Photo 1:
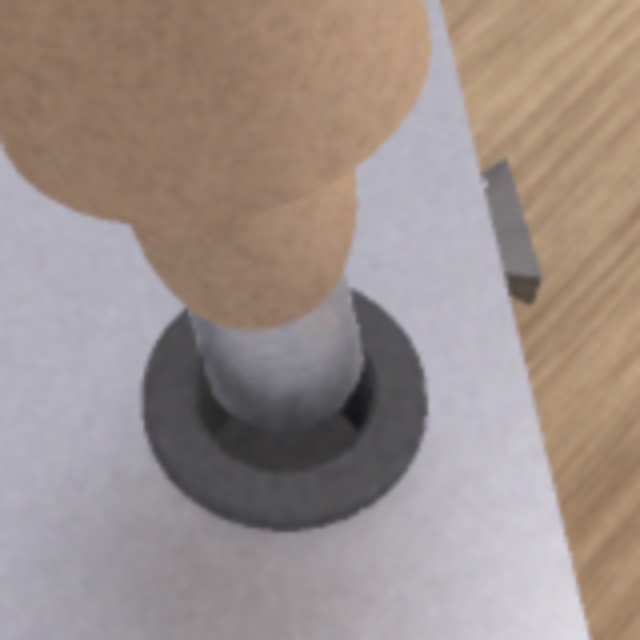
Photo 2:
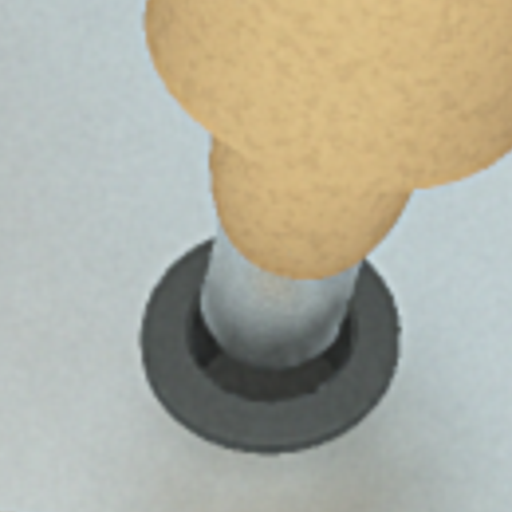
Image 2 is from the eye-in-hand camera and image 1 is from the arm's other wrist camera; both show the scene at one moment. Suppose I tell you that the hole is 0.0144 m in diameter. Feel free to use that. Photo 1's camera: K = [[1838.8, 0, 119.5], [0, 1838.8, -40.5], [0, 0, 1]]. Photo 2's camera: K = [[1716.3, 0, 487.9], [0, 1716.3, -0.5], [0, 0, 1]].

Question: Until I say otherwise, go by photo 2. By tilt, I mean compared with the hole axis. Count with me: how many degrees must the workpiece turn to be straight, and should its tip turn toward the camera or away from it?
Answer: 6 degrees, away from the camera.
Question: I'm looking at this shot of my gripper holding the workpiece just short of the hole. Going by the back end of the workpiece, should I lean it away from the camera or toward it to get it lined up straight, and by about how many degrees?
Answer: Toward the camera, 6°
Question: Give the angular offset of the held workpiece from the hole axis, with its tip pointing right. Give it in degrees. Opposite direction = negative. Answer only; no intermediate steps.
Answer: -9
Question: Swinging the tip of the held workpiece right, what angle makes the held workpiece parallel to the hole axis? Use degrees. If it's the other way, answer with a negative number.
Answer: 9
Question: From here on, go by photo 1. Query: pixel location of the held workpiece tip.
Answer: (290, 384)
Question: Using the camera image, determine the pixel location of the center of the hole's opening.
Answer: (282, 388)
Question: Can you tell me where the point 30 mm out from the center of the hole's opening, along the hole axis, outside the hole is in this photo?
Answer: (267, 156)
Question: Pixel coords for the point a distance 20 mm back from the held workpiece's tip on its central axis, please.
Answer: (246, 213)
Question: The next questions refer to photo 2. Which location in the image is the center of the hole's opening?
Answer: (272, 327)
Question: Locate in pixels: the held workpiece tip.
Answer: (266, 325)
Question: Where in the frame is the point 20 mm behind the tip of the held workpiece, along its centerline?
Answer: (310, 173)
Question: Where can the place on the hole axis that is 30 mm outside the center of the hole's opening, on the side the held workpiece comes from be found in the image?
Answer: (282, 112)
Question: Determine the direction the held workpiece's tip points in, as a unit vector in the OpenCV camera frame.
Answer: [-0.26, 0.75, 0.61]
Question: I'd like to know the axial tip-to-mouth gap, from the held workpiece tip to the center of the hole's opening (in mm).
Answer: 1.0
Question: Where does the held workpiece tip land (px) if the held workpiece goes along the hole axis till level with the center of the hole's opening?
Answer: (266, 332)
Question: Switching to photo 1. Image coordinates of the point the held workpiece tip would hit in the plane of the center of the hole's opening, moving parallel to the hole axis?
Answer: (291, 391)
